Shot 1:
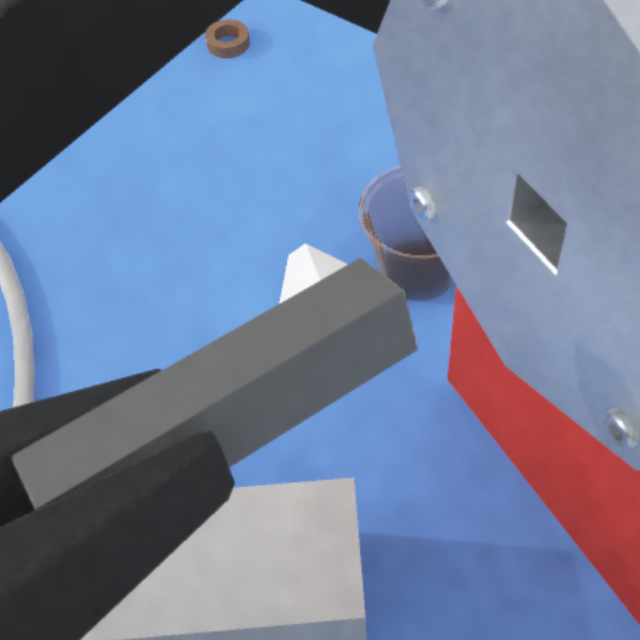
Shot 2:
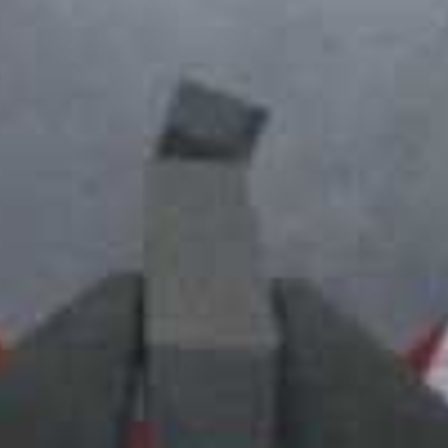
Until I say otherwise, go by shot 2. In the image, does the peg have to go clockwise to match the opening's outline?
Yes.

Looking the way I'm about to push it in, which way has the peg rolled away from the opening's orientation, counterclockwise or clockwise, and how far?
Counterclockwise, 19°.

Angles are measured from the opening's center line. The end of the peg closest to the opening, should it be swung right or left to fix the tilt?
It should be swung right.

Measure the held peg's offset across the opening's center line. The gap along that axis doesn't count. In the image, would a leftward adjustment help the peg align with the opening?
No

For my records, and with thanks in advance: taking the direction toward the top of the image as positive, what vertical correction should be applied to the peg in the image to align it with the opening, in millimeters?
+2 mm
